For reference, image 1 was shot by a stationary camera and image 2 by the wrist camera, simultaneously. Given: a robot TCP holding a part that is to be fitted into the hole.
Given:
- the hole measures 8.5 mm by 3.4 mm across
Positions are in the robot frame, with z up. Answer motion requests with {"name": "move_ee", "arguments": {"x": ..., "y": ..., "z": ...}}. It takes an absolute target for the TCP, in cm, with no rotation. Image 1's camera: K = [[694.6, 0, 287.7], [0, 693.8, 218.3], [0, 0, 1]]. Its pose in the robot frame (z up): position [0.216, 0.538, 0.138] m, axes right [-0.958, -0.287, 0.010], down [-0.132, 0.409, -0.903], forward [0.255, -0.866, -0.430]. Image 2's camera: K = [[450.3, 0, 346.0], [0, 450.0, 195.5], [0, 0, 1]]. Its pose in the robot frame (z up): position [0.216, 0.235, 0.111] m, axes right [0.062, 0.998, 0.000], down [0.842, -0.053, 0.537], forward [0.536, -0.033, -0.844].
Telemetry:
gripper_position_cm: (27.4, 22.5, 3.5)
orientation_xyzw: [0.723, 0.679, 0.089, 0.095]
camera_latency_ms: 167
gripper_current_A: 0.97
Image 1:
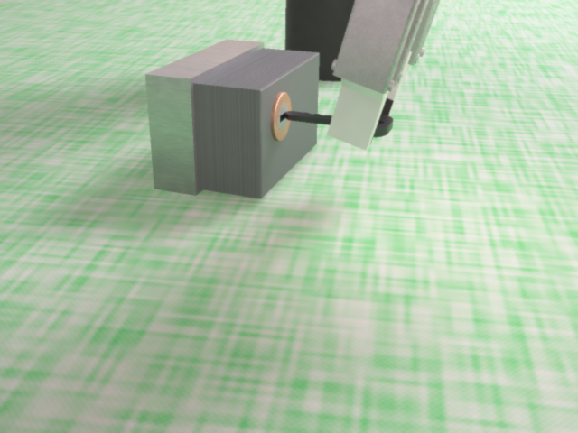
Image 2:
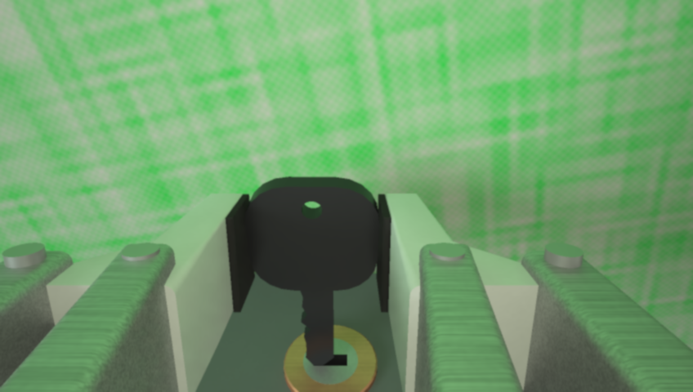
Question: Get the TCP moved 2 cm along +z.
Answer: {"name": "move_ee", "arguments": {"x": 27.4, "y": 22.5, "z": 5.5}}
